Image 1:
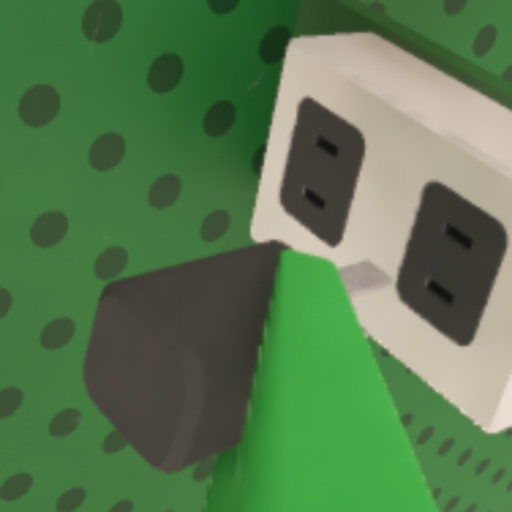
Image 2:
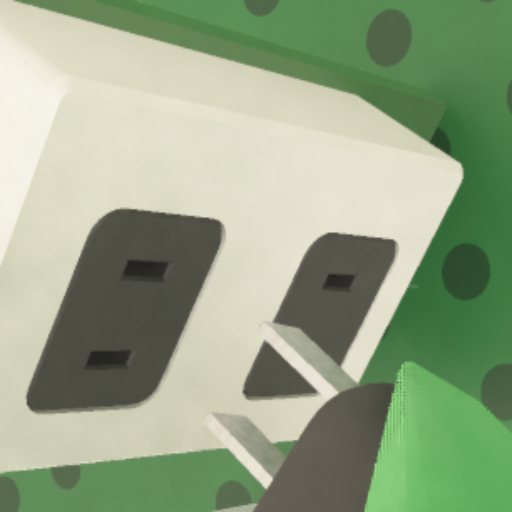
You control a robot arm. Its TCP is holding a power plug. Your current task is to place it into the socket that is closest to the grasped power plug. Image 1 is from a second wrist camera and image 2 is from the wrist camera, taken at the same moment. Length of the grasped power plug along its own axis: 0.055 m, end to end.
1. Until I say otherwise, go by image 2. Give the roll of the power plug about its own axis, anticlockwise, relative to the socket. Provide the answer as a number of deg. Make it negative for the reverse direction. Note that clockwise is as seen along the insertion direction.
-5.5

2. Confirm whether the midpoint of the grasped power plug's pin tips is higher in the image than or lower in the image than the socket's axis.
higher

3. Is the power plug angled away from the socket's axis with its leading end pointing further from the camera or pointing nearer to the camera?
further

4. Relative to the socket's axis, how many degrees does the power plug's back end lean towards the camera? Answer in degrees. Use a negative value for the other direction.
3.4

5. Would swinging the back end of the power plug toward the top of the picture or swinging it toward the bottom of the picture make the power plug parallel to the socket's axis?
up

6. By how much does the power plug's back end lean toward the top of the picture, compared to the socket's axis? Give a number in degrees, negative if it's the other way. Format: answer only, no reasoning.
-4.3
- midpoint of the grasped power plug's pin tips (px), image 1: [368, 299]
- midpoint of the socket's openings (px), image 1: [447, 264]
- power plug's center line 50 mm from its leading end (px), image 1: [158, 371]
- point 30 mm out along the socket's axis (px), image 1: [333, 297]
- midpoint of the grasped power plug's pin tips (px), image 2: [249, 373]
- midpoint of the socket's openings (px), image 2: [128, 316]
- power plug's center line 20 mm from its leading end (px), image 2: [356, 480]
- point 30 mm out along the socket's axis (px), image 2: [292, 456]
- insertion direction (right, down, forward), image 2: [-0.70, -0.58, 0.41]
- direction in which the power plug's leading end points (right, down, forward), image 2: [-0.63, -0.62, 0.46]
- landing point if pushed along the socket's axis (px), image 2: [147, 288]
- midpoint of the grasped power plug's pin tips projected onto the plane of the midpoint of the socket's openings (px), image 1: [437, 278]
